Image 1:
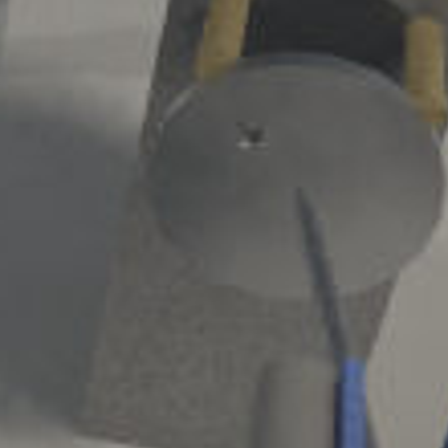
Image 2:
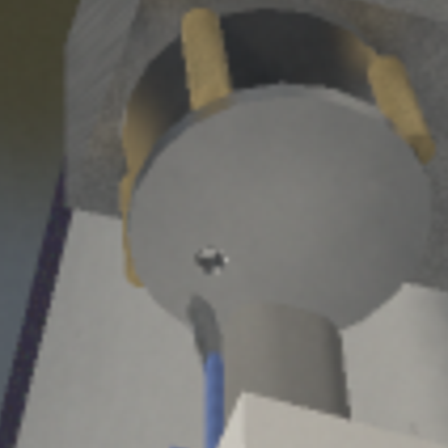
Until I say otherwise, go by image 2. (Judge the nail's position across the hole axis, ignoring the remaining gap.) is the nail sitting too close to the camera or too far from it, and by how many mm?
too close to the camera, 7 mm
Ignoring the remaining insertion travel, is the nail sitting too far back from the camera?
No.
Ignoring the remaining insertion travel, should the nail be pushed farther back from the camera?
Yes.
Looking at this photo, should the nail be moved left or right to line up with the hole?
It should be moved right.
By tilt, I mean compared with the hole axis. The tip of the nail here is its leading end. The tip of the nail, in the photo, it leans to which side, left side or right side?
left
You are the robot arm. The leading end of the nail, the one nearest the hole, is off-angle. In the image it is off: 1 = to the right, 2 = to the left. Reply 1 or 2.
2
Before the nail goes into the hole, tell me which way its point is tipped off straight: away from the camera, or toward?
Away
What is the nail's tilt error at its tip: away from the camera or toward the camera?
The tip is off by 12° away from the camera.
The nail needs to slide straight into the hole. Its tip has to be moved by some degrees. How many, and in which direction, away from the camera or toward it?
12 degrees, toward the camera.
